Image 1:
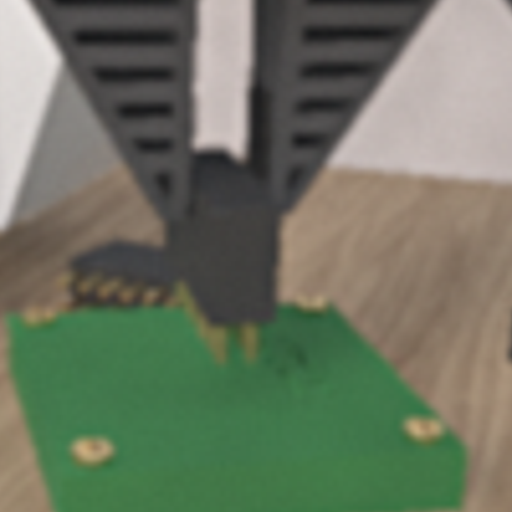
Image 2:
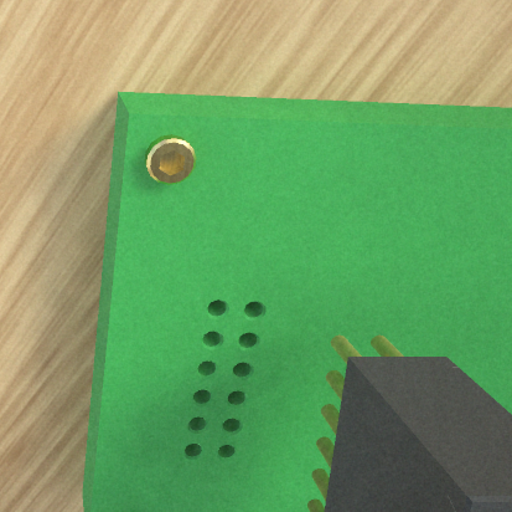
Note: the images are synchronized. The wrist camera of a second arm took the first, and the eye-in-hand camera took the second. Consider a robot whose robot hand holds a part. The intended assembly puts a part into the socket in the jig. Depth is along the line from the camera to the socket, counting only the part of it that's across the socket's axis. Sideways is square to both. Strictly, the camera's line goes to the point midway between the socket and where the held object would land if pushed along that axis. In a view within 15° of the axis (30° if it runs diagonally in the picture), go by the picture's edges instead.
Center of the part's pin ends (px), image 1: (215, 328)
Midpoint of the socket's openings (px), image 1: (292, 365)
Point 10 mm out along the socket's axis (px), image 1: (294, 310)
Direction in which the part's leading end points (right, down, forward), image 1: [-0.05, 0.86, 0.50]
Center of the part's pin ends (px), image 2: (345, 426)
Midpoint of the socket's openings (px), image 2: (222, 384)
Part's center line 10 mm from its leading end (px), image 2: (389, 489)
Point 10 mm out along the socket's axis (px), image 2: (245, 441)
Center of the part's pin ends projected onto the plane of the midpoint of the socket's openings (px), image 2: (319, 385)
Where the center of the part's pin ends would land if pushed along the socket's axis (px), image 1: (214, 370)

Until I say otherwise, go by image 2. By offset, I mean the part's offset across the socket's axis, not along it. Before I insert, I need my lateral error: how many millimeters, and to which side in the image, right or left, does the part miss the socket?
12.2 mm, right

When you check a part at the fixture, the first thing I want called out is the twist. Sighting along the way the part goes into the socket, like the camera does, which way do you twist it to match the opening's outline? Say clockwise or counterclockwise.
clockwise

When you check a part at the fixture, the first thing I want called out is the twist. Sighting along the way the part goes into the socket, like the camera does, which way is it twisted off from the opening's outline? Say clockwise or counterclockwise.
counterclockwise

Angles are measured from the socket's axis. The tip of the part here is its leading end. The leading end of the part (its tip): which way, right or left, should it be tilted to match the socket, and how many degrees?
Right, 3°

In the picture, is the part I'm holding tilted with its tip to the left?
Yes

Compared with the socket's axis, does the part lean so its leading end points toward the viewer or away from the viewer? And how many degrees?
Away, 4 degrees

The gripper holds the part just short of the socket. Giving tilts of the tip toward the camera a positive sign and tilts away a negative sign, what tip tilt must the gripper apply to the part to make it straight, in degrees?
+4°
